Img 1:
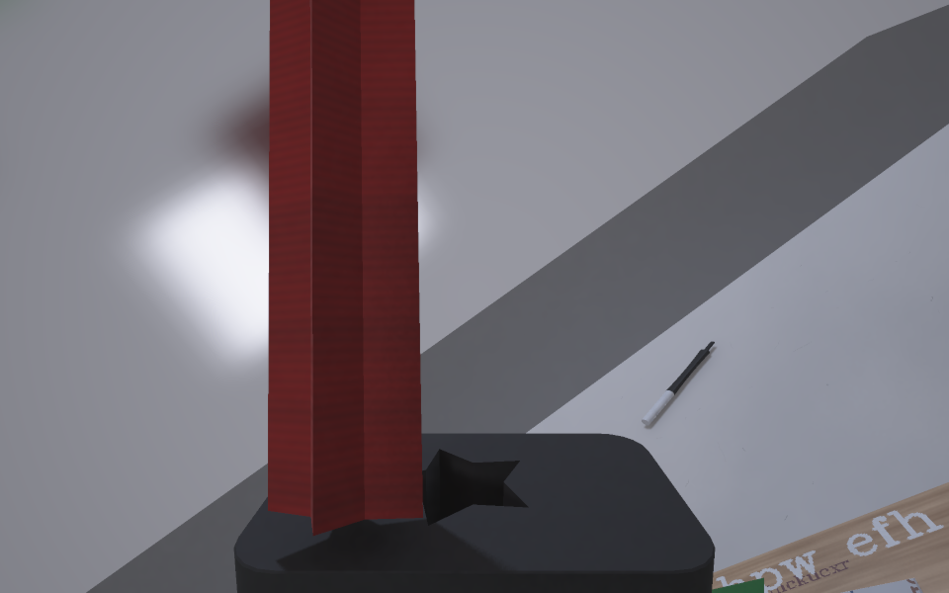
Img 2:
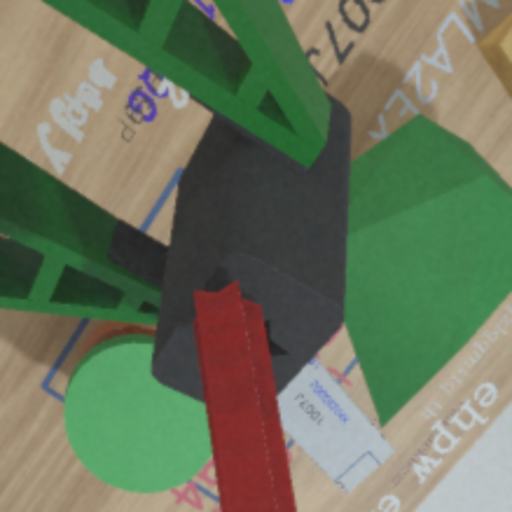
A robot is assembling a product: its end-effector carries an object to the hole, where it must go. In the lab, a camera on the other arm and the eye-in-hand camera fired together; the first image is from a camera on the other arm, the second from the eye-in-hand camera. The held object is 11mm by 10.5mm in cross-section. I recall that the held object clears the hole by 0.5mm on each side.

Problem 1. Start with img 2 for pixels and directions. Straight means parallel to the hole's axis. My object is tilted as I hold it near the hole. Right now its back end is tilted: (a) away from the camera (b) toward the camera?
a
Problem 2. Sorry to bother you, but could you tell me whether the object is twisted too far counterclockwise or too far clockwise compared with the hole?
Counterclockwise
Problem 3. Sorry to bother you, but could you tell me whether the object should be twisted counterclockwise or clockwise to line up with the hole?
Clockwise
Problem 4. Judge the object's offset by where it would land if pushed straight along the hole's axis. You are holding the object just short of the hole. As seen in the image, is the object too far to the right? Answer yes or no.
No
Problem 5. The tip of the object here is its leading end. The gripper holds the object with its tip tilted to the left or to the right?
The tip is tilted to the left.
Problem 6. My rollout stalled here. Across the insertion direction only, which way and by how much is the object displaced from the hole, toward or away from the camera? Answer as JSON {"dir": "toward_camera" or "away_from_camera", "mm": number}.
{"dir": "toward_camera", "mm": 9.7}
